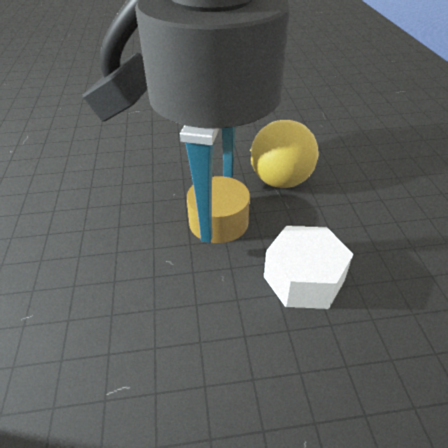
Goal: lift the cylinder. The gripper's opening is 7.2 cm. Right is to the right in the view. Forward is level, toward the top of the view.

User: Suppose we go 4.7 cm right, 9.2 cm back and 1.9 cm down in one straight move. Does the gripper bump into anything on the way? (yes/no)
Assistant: yes
